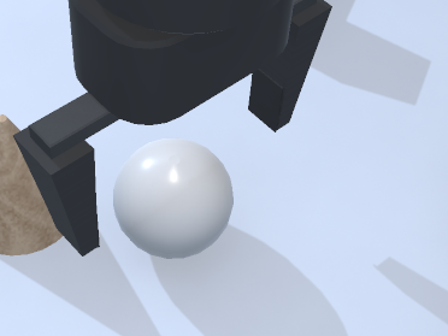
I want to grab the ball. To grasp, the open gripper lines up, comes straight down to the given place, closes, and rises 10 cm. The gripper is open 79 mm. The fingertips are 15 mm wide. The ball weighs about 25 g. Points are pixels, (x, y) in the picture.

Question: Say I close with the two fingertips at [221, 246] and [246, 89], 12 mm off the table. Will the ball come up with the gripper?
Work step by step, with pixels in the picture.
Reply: Way in: a finger hits the ball at [205, 206].
Answer: No.
